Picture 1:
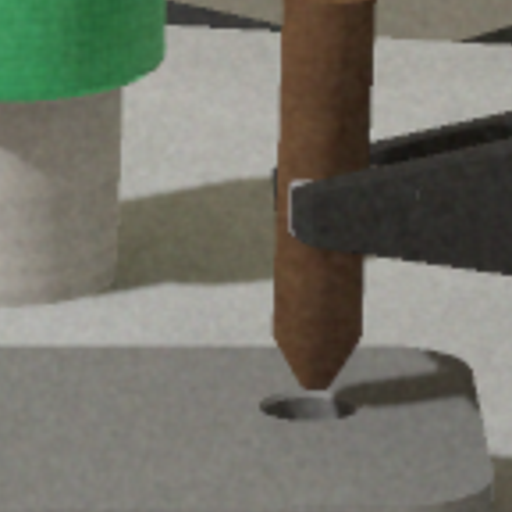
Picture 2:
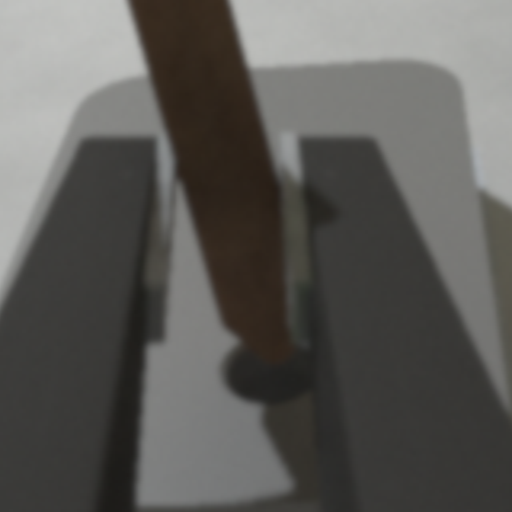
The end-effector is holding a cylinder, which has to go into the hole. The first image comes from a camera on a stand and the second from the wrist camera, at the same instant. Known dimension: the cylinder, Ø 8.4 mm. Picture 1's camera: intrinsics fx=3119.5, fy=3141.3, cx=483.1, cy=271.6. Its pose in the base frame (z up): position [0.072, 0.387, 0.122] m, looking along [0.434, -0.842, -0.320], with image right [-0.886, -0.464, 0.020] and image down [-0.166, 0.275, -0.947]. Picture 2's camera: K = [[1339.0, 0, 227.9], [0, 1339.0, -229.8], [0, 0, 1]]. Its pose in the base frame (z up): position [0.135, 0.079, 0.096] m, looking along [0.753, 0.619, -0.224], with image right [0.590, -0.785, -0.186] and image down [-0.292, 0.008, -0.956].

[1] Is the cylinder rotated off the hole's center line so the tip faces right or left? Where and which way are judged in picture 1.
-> Left
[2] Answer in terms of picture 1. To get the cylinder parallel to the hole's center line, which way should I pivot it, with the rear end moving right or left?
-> Left
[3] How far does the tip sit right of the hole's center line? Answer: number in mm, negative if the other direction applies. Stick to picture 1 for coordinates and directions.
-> 0.4
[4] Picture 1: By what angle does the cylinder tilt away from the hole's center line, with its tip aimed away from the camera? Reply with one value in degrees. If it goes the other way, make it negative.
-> 7.3
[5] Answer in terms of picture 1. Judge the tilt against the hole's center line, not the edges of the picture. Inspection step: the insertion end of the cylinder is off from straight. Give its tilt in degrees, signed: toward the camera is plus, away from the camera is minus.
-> -7.3°
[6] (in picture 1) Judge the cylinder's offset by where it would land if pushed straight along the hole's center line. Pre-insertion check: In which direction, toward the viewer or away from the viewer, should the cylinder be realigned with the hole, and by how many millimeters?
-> Toward the viewer, 0.8 mm
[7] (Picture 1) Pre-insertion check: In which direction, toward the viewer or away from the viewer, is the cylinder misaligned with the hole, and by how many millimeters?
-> Away from the viewer, 0.8 mm
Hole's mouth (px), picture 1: (310, 405)
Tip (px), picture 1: (315, 384)
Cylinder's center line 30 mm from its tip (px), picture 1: (326, 79)
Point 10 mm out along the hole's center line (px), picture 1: (310, 302)
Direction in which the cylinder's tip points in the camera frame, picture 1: [-0.05, 0.93, 0.37]
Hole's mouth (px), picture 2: (272, 367)
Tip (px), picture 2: (278, 352)
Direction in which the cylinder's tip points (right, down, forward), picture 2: [0.24, 0.94, 0.25]
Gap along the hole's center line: 1.8 mm
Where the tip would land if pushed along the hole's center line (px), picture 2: (280, 370)
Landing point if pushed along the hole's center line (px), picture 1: (315, 403)
